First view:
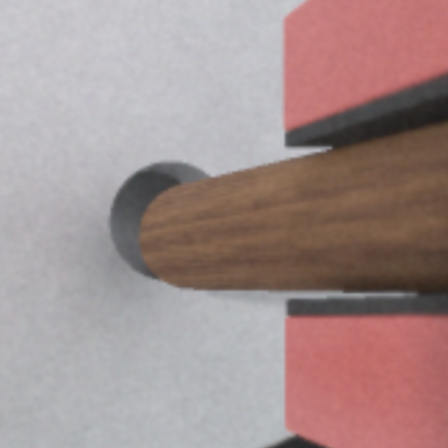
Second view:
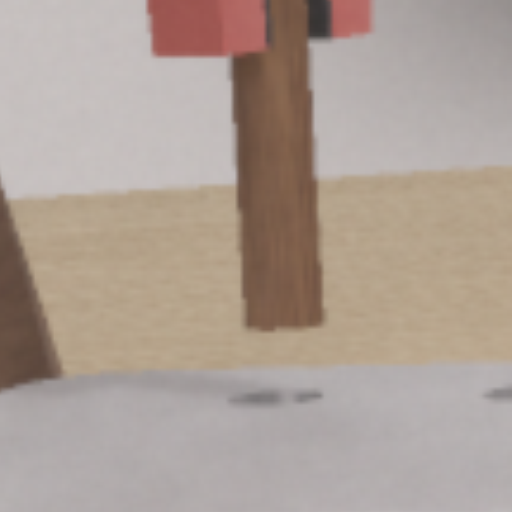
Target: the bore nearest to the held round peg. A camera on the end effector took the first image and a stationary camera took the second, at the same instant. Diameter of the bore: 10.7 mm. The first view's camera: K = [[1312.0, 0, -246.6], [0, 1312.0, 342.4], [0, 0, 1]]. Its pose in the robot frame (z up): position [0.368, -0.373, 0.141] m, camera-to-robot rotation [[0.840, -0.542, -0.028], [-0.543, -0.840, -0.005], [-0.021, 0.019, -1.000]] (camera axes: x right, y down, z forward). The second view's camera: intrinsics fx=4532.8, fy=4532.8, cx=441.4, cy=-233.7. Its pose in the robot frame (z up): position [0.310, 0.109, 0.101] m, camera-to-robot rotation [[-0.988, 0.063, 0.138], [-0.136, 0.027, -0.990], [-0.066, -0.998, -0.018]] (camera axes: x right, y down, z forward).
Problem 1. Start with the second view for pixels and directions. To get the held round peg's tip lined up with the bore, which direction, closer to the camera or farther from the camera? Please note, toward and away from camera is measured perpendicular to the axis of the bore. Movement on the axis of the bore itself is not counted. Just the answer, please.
Closer
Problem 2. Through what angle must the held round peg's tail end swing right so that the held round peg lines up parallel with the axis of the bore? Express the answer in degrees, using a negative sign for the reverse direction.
-1
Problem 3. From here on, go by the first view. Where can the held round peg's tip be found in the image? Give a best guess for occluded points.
(192, 236)
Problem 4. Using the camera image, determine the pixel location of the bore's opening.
(169, 221)
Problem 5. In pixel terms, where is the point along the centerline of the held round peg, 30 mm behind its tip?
(351, 219)
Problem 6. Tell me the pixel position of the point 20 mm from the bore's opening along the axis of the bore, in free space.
(249, 201)
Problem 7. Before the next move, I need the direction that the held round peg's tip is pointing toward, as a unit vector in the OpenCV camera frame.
[0.01, -0.05, 1.00]
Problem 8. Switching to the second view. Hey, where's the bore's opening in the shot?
(275, 398)
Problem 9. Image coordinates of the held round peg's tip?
(284, 325)
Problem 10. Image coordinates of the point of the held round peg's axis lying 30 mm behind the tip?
(269, 56)
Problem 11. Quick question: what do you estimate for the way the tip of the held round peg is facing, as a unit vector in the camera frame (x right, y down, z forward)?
[0.05, 1.00, -0.01]
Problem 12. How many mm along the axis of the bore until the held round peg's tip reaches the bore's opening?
7.8 mm
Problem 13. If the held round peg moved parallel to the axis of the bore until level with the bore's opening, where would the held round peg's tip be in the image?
(289, 395)
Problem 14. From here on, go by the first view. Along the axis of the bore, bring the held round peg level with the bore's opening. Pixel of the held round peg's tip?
(164, 241)
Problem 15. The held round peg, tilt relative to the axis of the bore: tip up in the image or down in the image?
Up
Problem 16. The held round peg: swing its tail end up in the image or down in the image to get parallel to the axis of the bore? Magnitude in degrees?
Up, 2 degrees
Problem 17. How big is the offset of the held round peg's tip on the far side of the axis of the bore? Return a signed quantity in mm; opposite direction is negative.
-0.8
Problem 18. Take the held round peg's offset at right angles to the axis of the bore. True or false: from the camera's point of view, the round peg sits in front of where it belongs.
True
